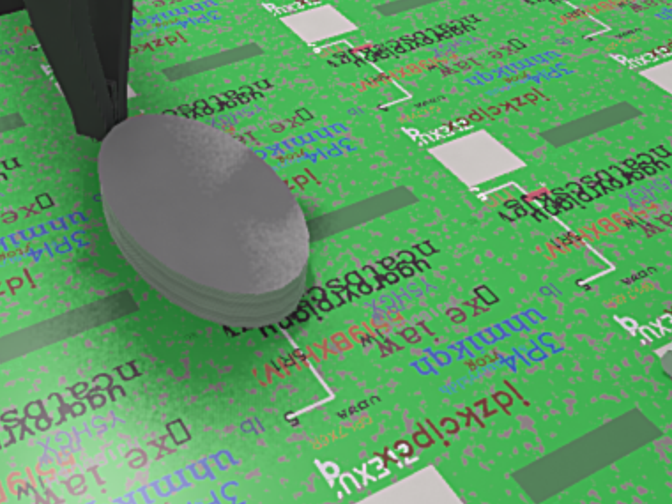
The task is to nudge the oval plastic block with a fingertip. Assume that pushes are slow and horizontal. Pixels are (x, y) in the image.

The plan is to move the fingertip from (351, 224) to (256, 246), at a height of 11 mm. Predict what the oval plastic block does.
It slides, and turns clockwise by about 20° (seen from above).
